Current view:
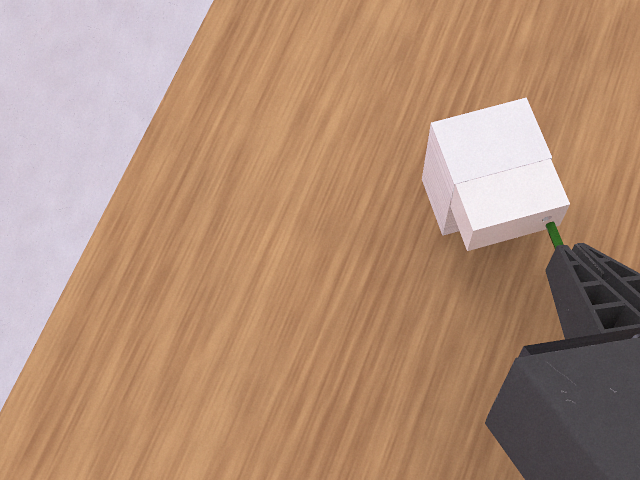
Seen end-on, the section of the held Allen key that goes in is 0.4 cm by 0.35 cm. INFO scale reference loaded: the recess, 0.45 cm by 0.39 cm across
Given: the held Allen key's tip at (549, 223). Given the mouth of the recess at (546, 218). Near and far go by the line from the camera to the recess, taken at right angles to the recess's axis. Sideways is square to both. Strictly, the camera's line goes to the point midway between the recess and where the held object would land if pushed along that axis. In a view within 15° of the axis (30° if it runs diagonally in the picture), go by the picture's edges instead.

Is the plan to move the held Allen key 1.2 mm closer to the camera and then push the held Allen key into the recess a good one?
Not yet. Roll the held Allen key 22 deg counterclockwise, as seen from its back end. Then make that move, and push it straight in.
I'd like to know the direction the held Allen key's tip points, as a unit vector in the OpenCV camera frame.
[-0.27, -0.88, 0.39]
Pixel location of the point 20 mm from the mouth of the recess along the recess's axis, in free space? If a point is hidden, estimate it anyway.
(565, 263)
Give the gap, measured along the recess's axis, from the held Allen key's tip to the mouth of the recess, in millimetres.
2.0 mm
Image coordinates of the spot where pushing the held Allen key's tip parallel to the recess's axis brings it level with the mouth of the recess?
(547, 219)
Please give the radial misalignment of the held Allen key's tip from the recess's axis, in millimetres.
1.2 mm
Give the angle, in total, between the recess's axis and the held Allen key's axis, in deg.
1 deg
